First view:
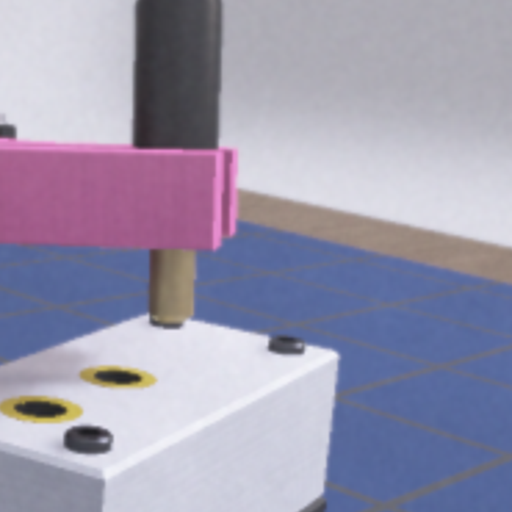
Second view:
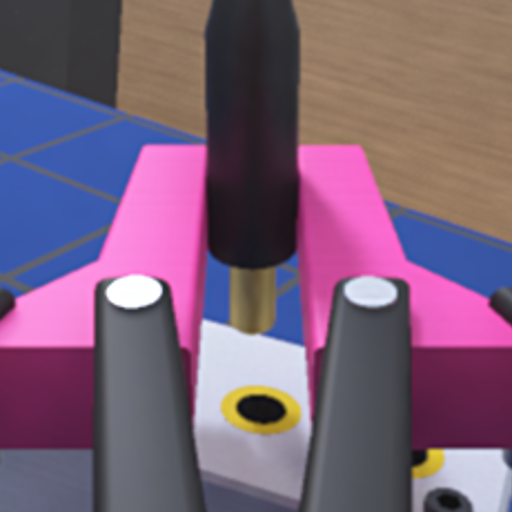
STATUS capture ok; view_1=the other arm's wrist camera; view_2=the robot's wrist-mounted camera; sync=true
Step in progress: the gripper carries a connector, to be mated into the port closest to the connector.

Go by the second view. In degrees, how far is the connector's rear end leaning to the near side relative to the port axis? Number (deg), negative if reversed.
4

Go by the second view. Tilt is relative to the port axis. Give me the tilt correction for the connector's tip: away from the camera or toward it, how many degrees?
Toward the camera, 4°

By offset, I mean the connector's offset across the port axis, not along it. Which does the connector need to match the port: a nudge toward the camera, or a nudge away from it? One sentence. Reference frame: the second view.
It needs a nudge toward the camera.

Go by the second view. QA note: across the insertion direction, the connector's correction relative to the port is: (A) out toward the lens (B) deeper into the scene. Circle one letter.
A

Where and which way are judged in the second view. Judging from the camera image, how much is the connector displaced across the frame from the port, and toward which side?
2 mm toward the left

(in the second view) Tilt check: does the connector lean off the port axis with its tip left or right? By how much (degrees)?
right, 5°

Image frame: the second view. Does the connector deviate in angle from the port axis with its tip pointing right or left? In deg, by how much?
right, 5°
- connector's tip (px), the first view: (170, 320)
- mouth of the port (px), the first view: (118, 377)
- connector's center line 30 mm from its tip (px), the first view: (177, 70)
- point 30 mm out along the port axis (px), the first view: (137, 131)
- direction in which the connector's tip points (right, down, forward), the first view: [-0.03, 0.99, 0.11]
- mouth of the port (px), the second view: (261, 409)
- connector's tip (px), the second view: (252, 326)
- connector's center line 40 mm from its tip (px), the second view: (252, 9)
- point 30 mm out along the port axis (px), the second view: (285, 171)
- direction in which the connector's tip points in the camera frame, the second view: [0.00, 0.94, 0.34]
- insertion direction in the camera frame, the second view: [-0.09, 0.96, 0.27]
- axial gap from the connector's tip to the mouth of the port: 7 mm
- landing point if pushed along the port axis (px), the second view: (247, 380)
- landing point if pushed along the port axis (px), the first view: (165, 379)
